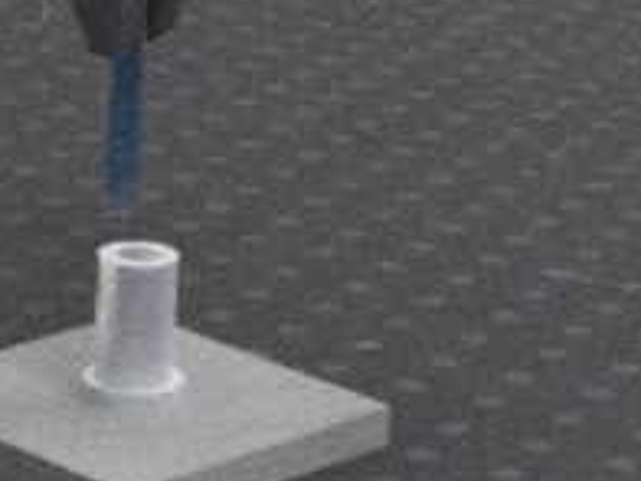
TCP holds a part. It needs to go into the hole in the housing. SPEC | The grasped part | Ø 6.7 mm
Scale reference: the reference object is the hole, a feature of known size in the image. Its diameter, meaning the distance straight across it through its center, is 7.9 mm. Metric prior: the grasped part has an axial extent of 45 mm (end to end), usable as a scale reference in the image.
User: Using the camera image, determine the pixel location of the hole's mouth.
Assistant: [138, 254]

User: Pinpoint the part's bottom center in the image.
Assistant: [118, 196]

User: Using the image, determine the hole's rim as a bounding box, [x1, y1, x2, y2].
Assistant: [115, 246, 161, 261]

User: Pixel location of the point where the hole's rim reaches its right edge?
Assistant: [161, 255]

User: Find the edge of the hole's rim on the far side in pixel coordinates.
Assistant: [138, 247]

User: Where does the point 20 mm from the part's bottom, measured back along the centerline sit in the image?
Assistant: [122, 80]

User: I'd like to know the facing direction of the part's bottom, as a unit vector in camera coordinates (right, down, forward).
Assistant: [-0.06, 0.95, 0.30]

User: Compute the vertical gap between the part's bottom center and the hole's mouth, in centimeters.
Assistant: 1.0 cm

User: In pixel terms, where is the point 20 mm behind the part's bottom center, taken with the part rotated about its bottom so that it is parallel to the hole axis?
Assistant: [122, 80]

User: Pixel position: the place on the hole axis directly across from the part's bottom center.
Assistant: [140, 199]

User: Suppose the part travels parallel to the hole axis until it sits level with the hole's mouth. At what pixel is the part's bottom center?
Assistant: [116, 250]

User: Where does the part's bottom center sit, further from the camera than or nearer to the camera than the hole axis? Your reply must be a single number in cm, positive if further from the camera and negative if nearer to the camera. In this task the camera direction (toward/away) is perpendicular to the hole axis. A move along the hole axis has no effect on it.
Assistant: 0.2

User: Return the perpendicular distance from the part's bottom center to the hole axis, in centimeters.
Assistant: 0.4 cm
